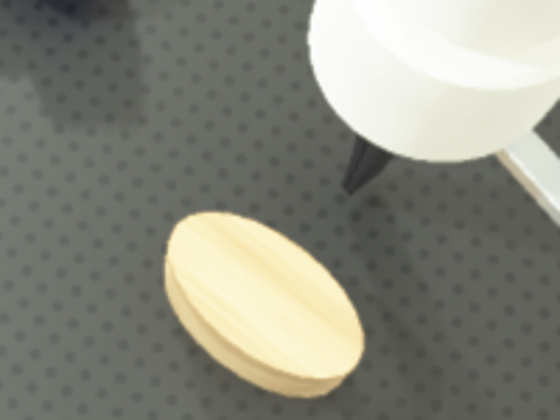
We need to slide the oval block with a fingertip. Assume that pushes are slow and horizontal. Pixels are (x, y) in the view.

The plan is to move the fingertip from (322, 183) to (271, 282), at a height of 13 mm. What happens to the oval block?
It slides along with almost no turn.
